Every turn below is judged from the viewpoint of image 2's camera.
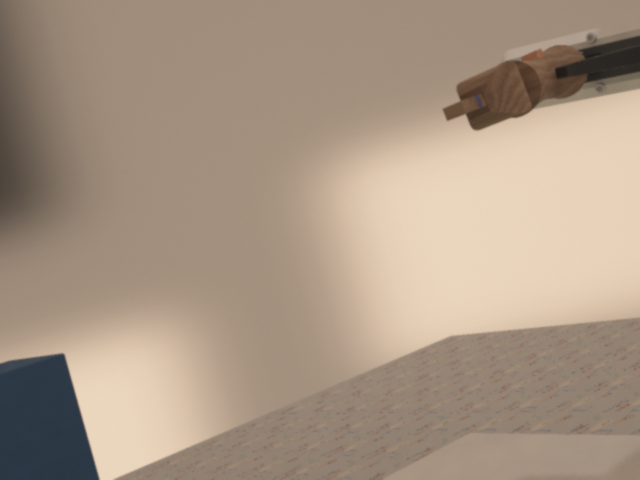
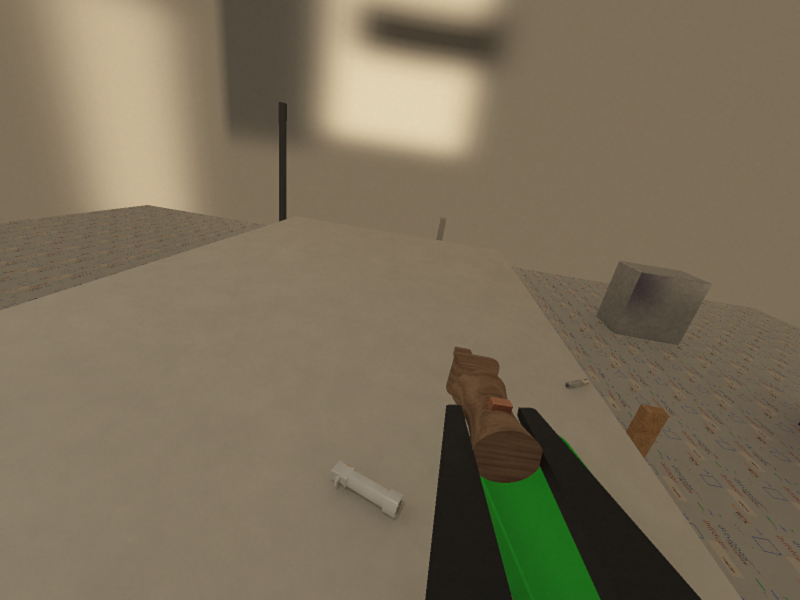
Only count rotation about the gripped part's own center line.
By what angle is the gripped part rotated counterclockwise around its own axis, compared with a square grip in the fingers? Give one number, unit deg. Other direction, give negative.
-9.3

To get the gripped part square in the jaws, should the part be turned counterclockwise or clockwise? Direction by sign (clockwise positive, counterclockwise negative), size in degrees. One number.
-9.3
